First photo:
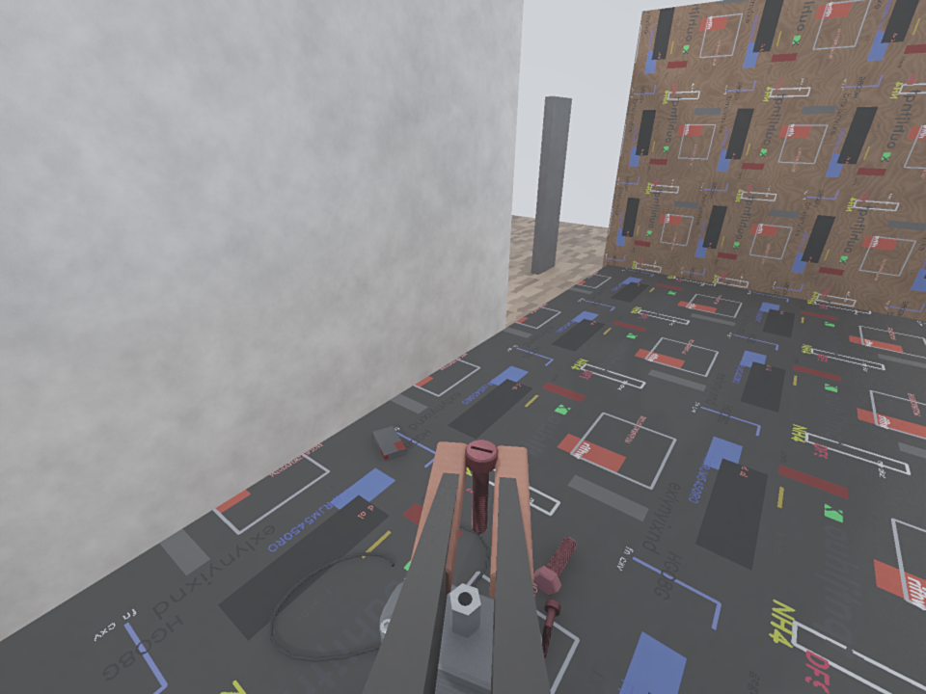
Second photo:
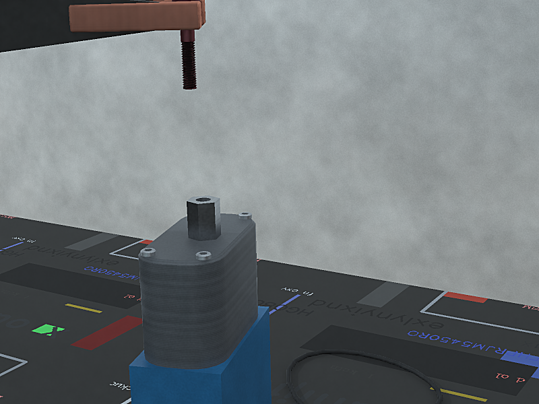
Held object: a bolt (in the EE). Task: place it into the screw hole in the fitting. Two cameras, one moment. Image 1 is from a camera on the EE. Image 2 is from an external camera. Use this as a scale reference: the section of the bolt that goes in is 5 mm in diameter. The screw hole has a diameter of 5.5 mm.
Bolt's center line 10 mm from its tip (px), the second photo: (188, 59)
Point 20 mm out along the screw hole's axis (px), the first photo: (465, 562)
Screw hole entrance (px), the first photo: (465, 598)
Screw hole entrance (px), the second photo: (203, 199)
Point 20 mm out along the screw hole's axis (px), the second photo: (200, 145)

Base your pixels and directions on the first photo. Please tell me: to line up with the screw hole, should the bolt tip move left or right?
Left

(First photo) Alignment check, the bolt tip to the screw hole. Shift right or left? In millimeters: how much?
4 mm left

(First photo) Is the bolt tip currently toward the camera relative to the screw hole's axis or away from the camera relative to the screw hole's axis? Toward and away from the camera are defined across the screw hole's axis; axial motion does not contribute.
Toward
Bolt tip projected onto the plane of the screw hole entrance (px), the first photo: (476, 606)
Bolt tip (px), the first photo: (479, 527)
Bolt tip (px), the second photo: (189, 88)
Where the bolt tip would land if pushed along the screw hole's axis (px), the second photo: (195, 202)
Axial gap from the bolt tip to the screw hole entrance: 41 mm
